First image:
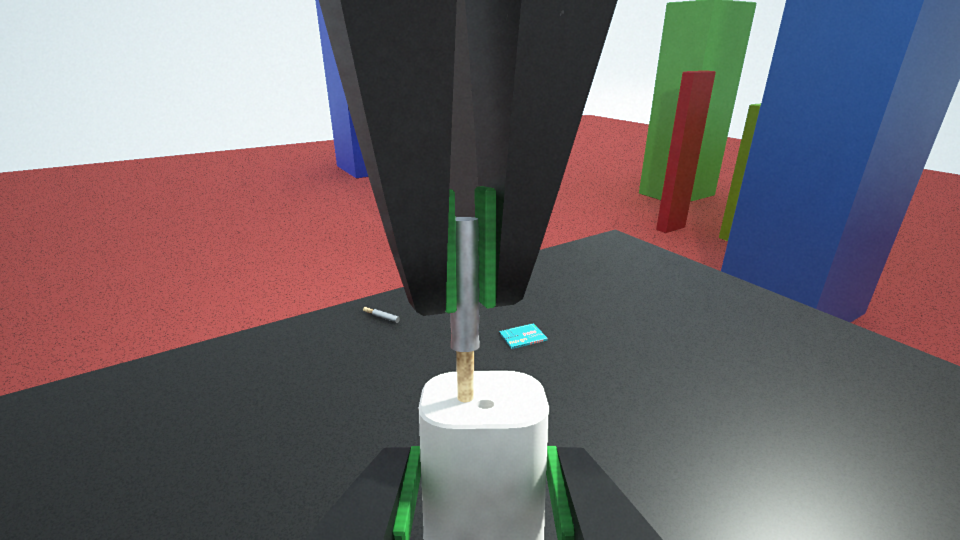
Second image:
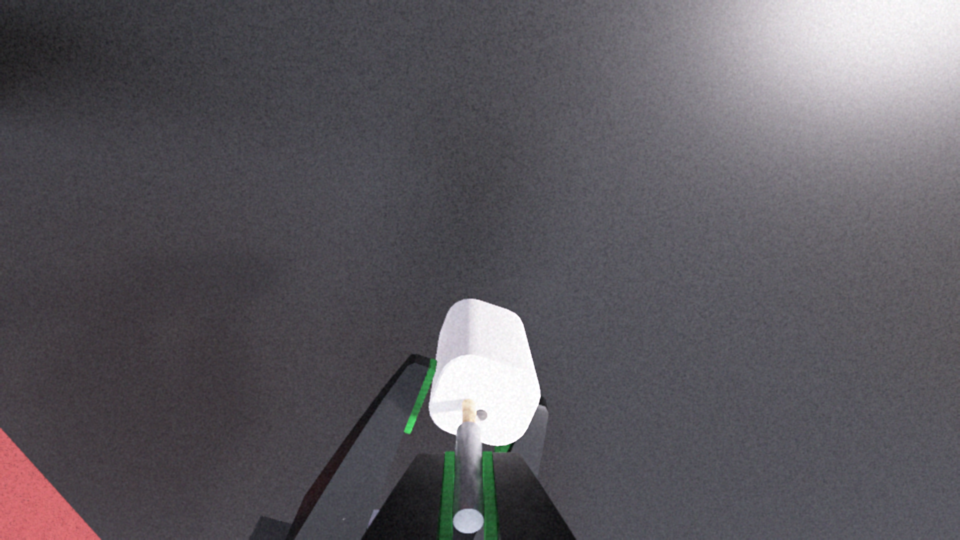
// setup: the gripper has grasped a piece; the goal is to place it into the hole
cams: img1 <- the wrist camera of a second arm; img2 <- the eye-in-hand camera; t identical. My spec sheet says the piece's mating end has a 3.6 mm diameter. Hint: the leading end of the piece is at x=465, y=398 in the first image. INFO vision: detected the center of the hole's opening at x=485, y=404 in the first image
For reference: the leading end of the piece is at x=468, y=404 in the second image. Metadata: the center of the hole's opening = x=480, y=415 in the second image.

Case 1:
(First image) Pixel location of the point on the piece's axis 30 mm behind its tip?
x=464, y=257

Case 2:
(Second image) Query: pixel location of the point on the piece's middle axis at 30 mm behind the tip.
x=468, y=490

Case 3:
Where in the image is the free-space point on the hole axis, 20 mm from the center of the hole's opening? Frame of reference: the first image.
x=485, y=311

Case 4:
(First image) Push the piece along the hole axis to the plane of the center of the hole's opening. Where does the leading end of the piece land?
x=465, y=398

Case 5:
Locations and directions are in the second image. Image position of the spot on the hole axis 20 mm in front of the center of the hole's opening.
x=482, y=469

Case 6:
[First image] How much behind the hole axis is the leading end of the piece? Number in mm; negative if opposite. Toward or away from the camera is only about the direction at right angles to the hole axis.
2.2

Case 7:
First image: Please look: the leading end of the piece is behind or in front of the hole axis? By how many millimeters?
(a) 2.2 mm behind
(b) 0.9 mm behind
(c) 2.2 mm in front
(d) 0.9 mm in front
a

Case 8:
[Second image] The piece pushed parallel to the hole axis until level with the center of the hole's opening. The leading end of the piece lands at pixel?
x=468, y=403

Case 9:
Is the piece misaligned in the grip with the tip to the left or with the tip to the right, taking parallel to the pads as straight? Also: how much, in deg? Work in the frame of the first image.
0 deg

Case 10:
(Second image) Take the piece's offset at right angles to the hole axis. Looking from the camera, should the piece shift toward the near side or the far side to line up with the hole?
Far side

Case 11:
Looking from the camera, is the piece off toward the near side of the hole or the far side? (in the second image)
Near side
